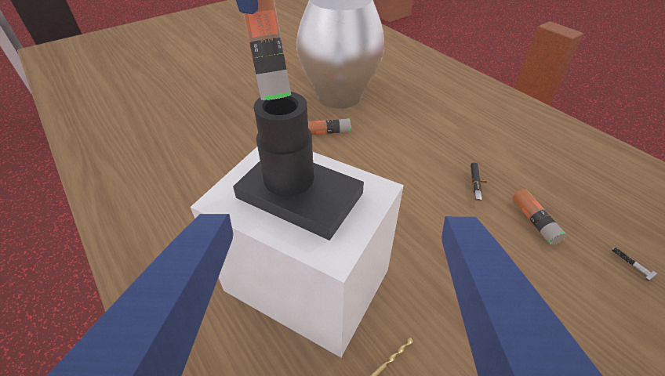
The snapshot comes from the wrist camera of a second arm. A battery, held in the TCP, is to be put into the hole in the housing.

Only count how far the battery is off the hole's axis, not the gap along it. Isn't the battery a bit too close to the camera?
No
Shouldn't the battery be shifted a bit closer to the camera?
Yes
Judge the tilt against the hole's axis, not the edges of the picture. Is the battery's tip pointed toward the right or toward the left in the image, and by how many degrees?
Toward the right, 4°
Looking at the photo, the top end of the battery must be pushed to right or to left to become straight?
right
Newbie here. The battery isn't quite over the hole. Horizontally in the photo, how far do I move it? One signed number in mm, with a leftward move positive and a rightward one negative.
-2 mm
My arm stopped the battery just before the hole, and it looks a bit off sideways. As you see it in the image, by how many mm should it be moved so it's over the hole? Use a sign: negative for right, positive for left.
-2 mm
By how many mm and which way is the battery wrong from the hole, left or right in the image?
2 mm left
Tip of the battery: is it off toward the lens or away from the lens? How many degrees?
Toward the lens, 27°
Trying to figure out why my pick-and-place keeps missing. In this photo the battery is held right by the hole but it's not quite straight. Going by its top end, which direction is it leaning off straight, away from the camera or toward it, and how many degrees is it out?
Away from the camera, 27°
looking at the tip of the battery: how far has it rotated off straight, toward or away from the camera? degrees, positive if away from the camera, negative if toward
-27°
